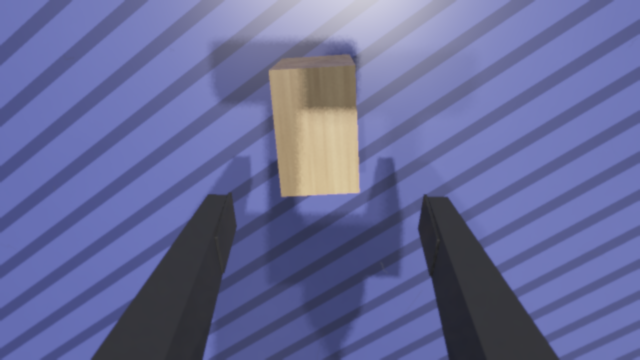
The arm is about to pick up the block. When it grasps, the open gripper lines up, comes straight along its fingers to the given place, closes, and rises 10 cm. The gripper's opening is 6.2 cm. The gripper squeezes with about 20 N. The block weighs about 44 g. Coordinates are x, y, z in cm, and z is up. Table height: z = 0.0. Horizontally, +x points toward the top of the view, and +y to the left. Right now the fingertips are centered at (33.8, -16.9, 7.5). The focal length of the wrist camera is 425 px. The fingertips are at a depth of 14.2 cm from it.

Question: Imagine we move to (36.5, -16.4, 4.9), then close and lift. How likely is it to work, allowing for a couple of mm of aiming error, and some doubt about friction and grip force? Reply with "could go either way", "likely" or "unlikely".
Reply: could go either way
